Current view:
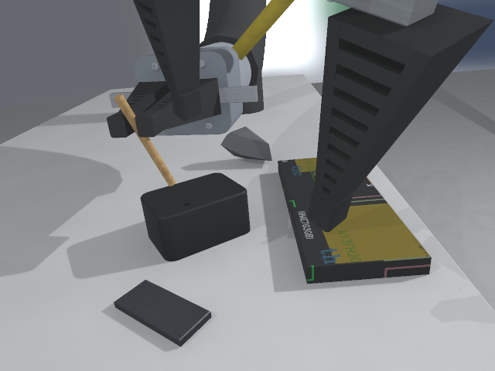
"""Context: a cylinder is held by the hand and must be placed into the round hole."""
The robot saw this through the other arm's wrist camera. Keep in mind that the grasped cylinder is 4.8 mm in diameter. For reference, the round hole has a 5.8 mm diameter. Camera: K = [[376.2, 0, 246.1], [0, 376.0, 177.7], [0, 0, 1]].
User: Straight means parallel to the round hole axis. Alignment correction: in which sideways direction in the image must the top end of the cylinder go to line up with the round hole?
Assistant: Right
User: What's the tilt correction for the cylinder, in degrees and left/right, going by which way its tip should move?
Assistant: 18° left
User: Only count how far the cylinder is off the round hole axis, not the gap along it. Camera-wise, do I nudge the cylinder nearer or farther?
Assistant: farther
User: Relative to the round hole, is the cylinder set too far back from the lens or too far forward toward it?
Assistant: Too far forward toward the lens, 42.6 mm.
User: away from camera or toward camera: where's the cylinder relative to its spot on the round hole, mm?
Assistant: toward camera, 42.6 mm
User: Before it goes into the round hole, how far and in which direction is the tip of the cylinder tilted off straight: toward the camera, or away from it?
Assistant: 10° away from the camera
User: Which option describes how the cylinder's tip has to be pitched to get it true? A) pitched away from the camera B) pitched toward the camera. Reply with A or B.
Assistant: B
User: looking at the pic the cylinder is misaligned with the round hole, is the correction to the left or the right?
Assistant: to the right
